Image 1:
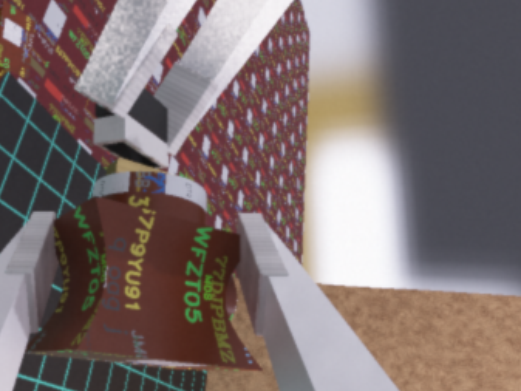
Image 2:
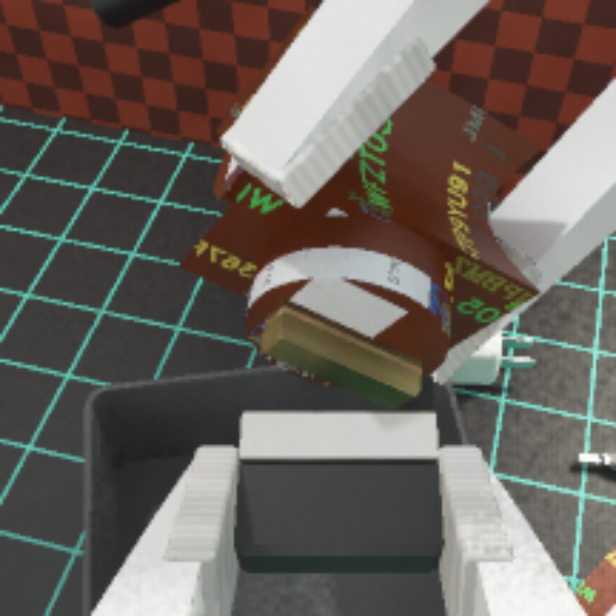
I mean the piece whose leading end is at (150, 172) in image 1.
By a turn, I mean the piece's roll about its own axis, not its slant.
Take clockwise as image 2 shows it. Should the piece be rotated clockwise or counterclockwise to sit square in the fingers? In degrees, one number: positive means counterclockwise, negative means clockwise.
-32

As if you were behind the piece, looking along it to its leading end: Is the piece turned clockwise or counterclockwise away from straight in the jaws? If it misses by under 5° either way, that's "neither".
clockwise

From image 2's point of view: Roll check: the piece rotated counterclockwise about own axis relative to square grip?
yes

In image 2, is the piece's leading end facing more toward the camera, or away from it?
toward

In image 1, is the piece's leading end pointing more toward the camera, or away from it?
away
